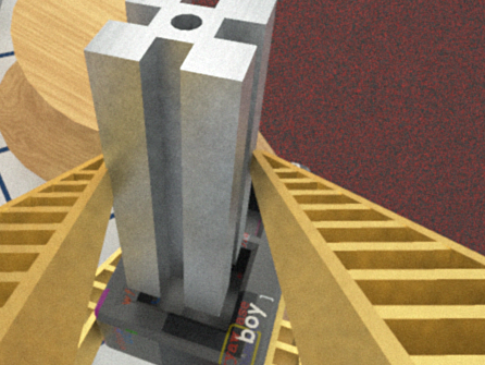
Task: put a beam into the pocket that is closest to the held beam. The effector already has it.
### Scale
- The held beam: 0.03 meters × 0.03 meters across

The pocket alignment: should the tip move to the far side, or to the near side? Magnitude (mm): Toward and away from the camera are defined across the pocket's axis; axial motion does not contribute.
far side, 1.8 mm
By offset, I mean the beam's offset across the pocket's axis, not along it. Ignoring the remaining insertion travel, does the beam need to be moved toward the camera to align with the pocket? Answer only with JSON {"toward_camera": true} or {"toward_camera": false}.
{"toward_camera": false}
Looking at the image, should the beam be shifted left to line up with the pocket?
No
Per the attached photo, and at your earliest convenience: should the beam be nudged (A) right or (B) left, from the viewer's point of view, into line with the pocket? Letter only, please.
A
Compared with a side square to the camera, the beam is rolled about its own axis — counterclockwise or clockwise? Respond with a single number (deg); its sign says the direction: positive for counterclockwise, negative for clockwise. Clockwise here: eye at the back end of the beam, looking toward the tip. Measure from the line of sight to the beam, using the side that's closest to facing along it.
-19
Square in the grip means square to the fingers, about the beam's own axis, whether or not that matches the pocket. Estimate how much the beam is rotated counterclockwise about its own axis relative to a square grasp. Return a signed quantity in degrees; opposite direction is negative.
-19
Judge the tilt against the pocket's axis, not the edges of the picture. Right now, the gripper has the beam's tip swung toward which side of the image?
Left
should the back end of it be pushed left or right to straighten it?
left
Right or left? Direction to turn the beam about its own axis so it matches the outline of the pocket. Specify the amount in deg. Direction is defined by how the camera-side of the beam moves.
left, 1°
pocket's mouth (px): [195, 271]
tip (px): [187, 261]
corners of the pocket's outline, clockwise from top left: [169, 223], [252, 246], [227, 328], [135, 297]
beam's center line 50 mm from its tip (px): [187, 156]
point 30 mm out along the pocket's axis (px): [194, 218]
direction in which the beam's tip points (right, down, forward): [0.02, 0.69, 0.72]
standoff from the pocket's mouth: 9.3 mm
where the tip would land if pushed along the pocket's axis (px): [188, 276]
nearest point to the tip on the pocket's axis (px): [195, 256]
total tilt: 2°
